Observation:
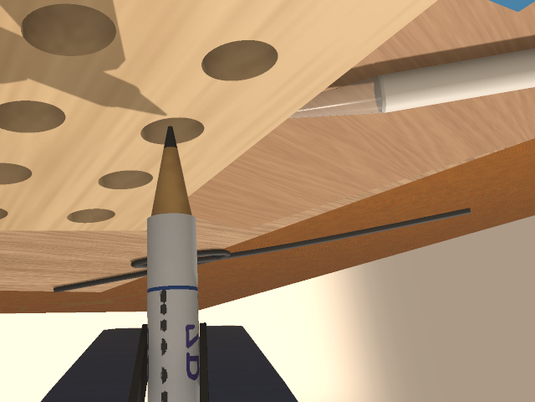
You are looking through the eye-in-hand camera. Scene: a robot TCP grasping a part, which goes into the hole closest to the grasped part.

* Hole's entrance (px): x=172, y=131
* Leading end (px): x=170, y=126
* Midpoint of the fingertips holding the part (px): x=174, y=342
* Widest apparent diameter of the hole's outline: 64 px
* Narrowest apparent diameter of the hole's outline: 26 px
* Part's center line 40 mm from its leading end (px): x=174, y=385
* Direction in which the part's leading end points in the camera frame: [-0.06, -0.96, 0.27]
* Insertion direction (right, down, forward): [-0.16, -0.94, 0.29]
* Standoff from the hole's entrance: 2 mm
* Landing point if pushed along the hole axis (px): x=169, y=117
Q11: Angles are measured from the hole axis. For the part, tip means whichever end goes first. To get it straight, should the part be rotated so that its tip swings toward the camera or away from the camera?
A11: Away from the camera
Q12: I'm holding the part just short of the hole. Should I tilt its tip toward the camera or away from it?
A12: Away from the camera.
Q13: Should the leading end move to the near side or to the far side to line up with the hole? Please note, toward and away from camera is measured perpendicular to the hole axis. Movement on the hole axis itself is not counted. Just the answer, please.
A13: Far side
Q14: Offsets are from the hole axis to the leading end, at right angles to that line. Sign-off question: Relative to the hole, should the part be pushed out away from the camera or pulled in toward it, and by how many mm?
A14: Out away from the camera, 6 mm
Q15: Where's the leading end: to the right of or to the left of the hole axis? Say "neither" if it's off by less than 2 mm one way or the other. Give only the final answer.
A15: neither
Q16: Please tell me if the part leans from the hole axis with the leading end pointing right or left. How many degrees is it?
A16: Right, 5.5°
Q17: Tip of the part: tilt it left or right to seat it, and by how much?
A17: Left by 5.5°
